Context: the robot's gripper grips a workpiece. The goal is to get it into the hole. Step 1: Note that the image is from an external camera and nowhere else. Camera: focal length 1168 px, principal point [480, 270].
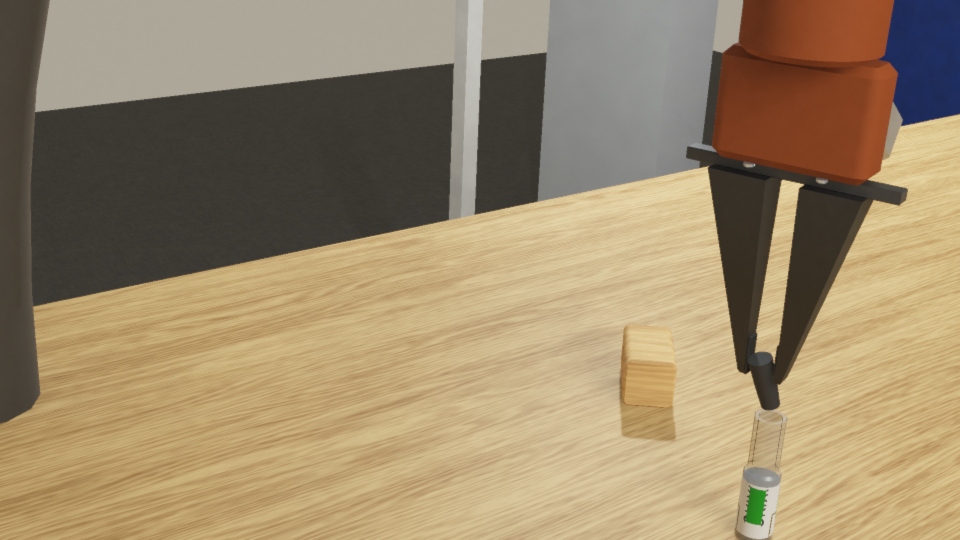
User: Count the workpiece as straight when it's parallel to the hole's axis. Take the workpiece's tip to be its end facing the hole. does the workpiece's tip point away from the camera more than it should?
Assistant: yes

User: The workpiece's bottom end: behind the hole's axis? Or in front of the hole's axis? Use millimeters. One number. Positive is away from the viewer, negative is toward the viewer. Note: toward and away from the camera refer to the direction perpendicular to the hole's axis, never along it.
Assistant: 0.5
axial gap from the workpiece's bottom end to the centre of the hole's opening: 6.1 mm
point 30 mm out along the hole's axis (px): [779, 361]
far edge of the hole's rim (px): [771, 411]
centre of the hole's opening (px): [771, 416]
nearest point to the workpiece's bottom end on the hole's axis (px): [772, 405]
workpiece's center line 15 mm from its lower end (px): [765, 380]
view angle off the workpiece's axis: 53°
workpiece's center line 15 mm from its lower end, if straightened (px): [774, 377]
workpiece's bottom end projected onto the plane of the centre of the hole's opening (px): [768, 415]
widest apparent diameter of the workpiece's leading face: 19 px
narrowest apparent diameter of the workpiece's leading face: 12 px

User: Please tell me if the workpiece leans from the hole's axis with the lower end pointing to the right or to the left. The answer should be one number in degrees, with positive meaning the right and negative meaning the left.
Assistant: 17

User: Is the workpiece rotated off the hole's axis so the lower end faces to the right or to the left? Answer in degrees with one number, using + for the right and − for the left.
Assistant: 17
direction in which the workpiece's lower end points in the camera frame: [0.29, 0.84, 0.45]
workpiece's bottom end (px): [770, 404]
